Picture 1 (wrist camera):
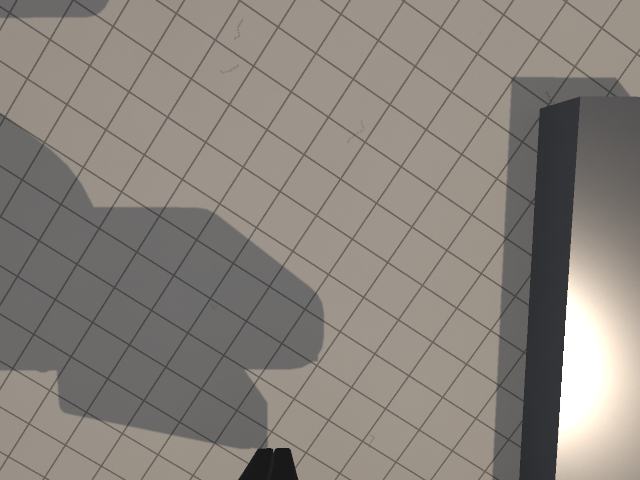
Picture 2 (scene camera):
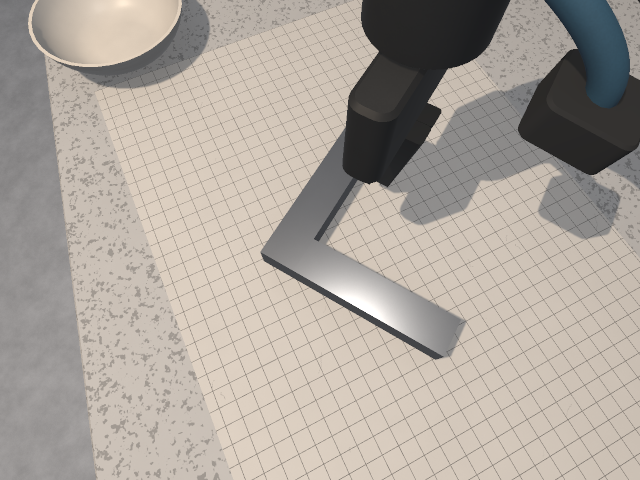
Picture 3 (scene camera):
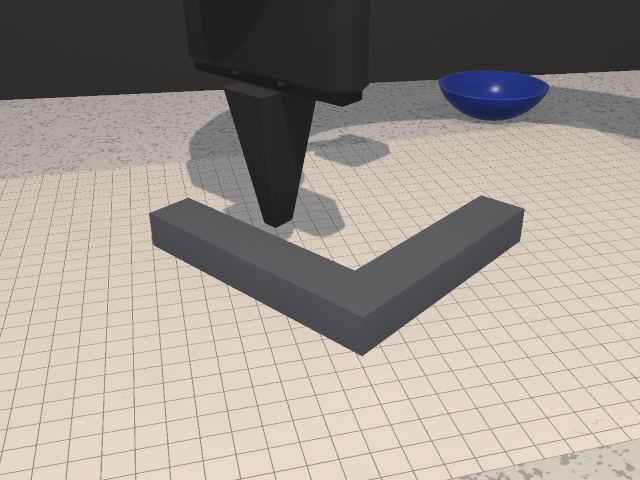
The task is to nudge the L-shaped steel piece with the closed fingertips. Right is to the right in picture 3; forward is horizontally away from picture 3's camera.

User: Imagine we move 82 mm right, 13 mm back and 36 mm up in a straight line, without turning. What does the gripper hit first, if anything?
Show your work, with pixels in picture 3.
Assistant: Path of the gripper's tip: [278, 222] to [425, 172]
Height above the table: 16 mm to 52 mm
Nothing is in the way.
Answer: Nothing
